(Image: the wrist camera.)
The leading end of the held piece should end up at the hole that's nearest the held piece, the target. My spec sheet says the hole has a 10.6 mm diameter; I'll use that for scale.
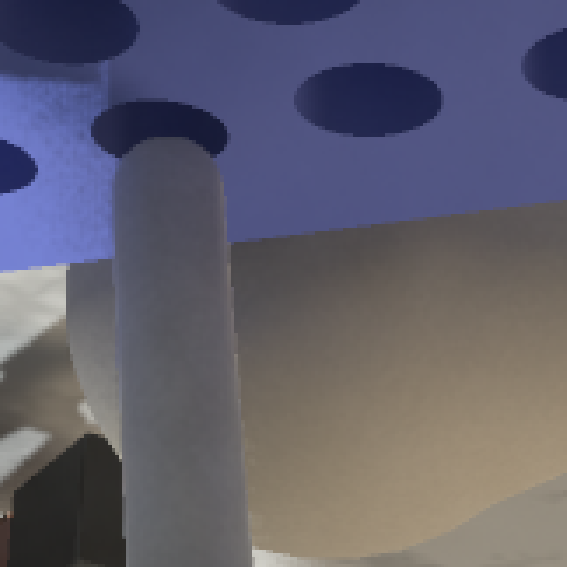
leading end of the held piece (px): (164, 146)
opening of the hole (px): (159, 134)
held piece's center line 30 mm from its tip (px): (185, 502)
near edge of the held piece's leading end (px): (165, 131)
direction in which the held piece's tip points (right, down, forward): [0.00, -0.87, 0.50]
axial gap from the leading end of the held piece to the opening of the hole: 0.3 mm
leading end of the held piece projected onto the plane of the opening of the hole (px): (164, 143)
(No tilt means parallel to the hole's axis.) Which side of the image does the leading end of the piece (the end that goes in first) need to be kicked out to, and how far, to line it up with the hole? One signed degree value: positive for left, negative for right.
-7°
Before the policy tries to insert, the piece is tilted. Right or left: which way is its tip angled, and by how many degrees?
Left, 7 degrees
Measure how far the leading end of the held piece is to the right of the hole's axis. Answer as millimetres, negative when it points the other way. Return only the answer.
+0.5
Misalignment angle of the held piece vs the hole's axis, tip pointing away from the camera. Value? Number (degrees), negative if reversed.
+7
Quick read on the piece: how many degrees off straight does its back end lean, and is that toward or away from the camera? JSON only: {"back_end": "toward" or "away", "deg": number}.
{"back_end": "toward", "deg": 7}
